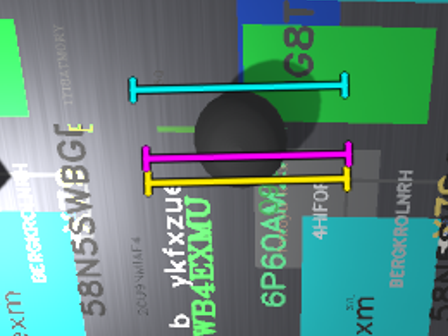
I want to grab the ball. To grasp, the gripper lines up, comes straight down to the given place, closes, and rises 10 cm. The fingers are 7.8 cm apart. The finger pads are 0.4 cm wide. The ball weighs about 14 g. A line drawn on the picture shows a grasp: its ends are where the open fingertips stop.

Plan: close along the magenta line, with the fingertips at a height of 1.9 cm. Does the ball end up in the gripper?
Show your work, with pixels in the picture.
Open fingertips: [146, 158] and [348, 154]
Way in: clear.
The fingers overlap it by 1.6 cm from their tips.
Width at the pads: 3.3 cm
Once gripped, the pads press on it about 15° from head-on.
Weight: about 14 g
Center of mass: [240, 140], 0.6 cm horizontally from the middle of where it's gripped
The pads can hold that.
Answer: Yes
